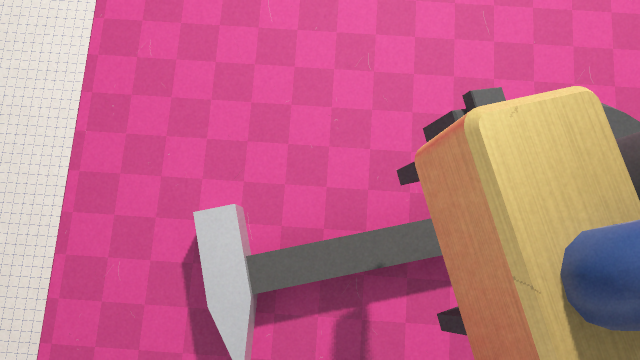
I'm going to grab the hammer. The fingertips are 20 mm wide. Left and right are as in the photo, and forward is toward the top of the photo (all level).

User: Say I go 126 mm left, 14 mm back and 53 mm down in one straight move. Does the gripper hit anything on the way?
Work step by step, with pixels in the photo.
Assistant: Path of the gripper's tip: [433, 243] to [222, 264]
Height above the table: 68 mm to 15 mm
After 112 mm, a finger hits the hammer at [234, 203].
Answer: Yes.
